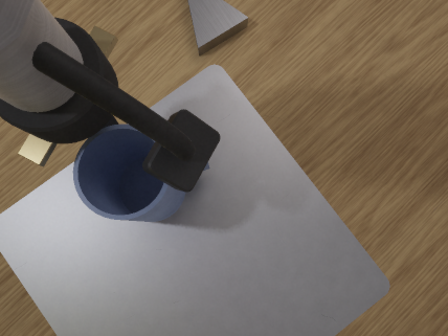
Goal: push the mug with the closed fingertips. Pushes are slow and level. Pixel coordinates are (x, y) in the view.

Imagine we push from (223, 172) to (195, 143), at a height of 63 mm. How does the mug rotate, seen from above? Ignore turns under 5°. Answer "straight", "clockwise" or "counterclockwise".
counterclockwise
